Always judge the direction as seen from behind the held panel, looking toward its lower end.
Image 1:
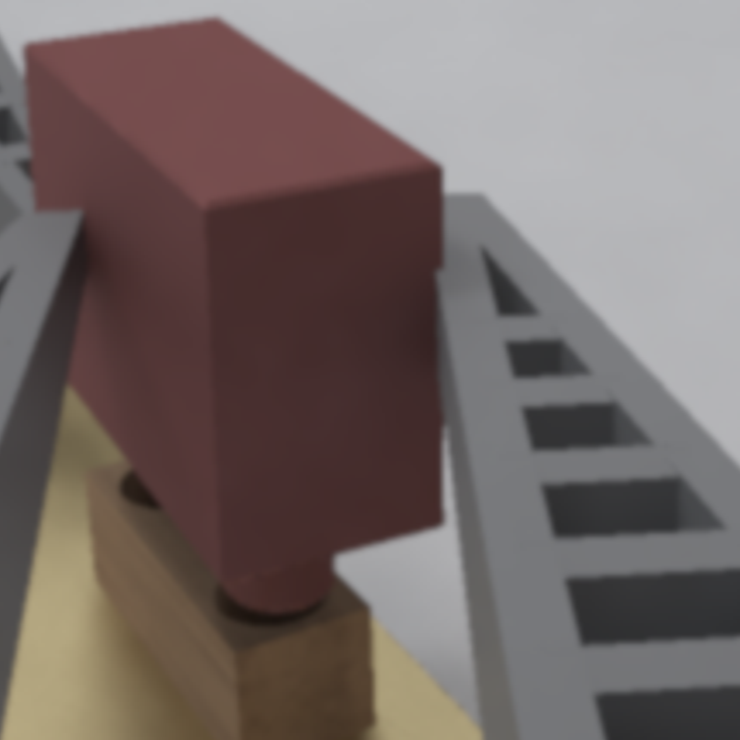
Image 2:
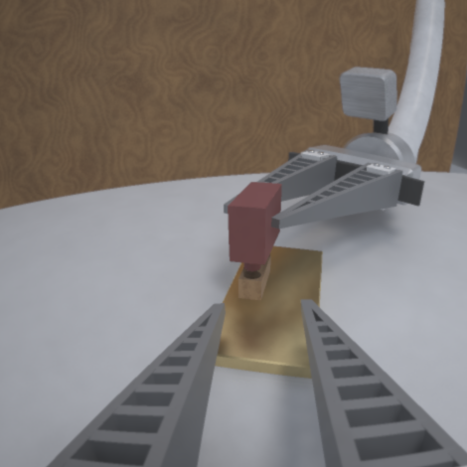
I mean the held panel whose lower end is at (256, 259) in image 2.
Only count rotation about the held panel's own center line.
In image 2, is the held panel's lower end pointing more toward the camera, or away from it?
Away
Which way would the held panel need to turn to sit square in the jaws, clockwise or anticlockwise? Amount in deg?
Clockwise, 24°
